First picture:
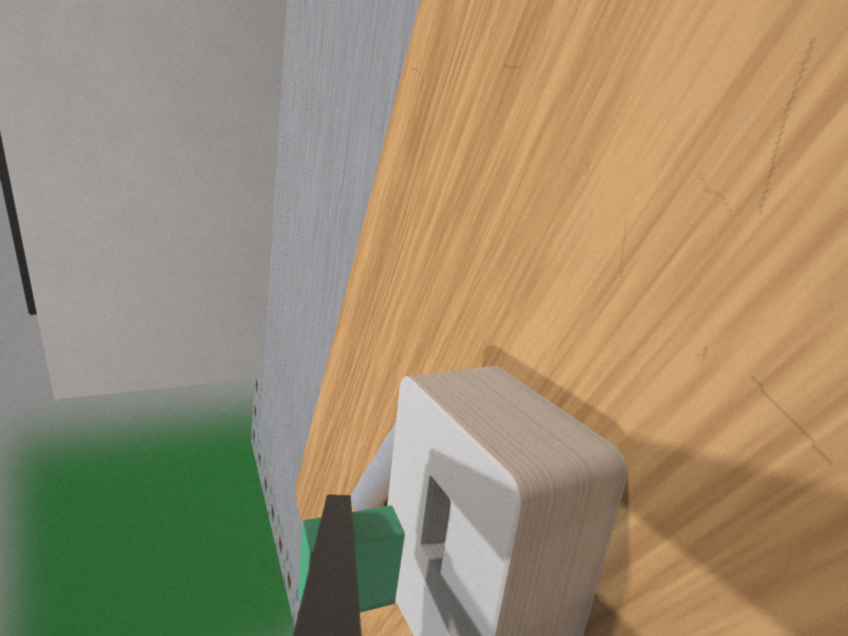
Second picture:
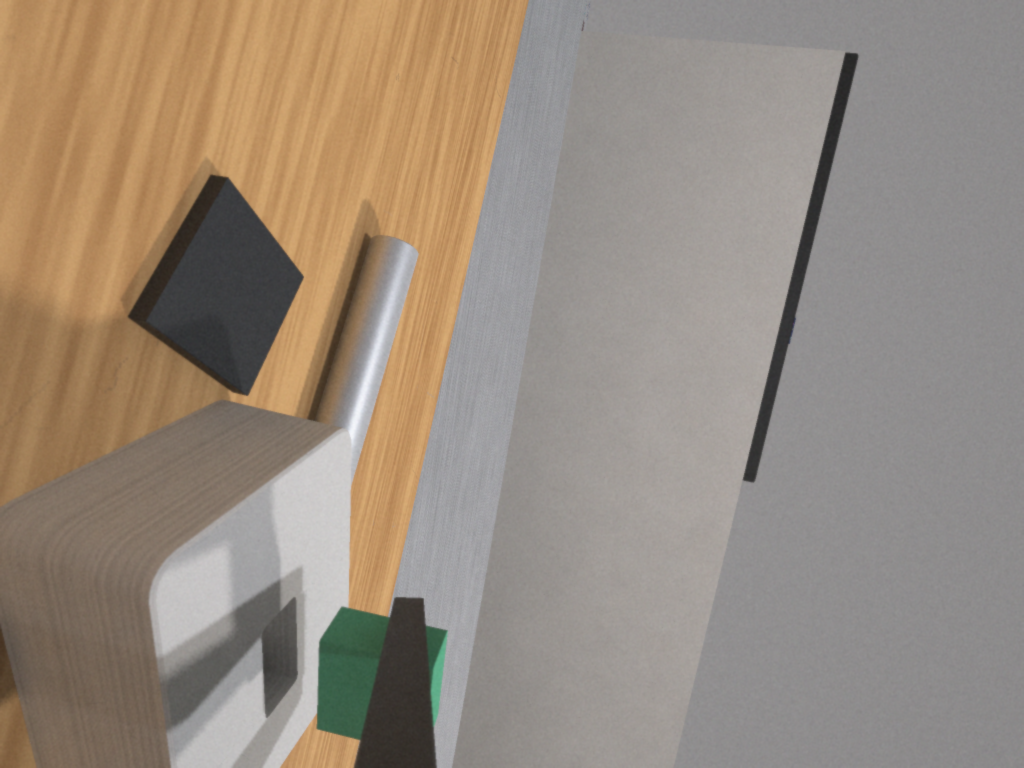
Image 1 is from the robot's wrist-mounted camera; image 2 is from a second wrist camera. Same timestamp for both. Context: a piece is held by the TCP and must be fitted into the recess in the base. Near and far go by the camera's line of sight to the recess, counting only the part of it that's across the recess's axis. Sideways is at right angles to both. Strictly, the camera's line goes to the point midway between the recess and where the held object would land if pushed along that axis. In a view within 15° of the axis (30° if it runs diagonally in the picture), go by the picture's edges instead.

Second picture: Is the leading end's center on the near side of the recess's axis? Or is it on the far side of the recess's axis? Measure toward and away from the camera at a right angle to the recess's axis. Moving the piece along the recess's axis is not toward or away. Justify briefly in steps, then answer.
The second picture: leading end at [329, 667], recess at [280, 657]
The first picture: leading end at [393, 554], recess at [434, 524]
Let g be the gap along the axis, d the offset away from the second picture's camera, and s the offset downward in the second picture
s ≈ -1.0 mm
In the second picture it looks 9.9 mm out along the axis: 0.91 g + 0.42 d = 9.9
In the first picture it looks 4.1 mm across the axis (down is positive): -0.99 d + 0.13 s = 4.1
Solving: g = 12.9 mm, d = -4.3 mm
=> Near side
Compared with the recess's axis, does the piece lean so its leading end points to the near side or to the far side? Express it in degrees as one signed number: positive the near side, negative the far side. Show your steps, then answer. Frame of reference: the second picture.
If it were straight, the piece would be seen about 69° from end-on
It's seen about 73° from end-on
Its rear end leans 73 - 69 = 4° to the far side, so its leading end points to the near side
=> +4
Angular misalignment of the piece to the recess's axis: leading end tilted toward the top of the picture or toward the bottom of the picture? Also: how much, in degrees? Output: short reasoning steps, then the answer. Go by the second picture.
Leading end at [329, 667]
20 mm back along its center line: [422, 689]
If it were straight, that would be at [418, 696]
The difference has a component of 8.1 px toward the top of the picture
At about 5.65 px/mm, that's 8.1 / 5.65 = 1.4 mm
Its rear end leans asin(1.4 / 20) = 4° that way, so its leading end points toward the bottom of the picture
=> Down, 4°
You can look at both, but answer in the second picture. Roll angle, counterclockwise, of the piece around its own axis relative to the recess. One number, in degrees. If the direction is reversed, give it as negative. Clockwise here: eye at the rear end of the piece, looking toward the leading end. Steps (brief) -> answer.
Across its leading end, its midline runs from [317, 687] to [340, 648]
Matched to the recess, that would run from [317, 688] to [340, 648]
So it's rolled about 2° clockwise
=> -2
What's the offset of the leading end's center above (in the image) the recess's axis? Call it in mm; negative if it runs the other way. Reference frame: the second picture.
+1.0
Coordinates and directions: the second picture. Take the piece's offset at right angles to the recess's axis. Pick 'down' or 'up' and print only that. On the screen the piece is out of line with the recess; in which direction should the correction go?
down
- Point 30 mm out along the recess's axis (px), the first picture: [327, 555]
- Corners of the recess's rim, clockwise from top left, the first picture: [429, 473], [451, 500], [439, 576], [420, 545]
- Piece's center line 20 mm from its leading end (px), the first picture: [315, 570]
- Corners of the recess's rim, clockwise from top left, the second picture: [296, 594], [297, 678], [265, 720], [261, 632]
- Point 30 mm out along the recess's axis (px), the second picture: [408, 699]
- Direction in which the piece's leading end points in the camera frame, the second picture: [-0.98, -0.17, 0.11]
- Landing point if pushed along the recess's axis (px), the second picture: [275, 649]
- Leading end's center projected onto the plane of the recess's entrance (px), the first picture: [436, 541]
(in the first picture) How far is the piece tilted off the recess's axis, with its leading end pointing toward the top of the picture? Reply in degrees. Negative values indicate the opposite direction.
-5
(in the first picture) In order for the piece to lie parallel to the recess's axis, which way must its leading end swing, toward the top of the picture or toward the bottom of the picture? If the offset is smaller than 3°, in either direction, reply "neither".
Up
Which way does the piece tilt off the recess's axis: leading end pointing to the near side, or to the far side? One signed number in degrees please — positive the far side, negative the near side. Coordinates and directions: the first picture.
-4
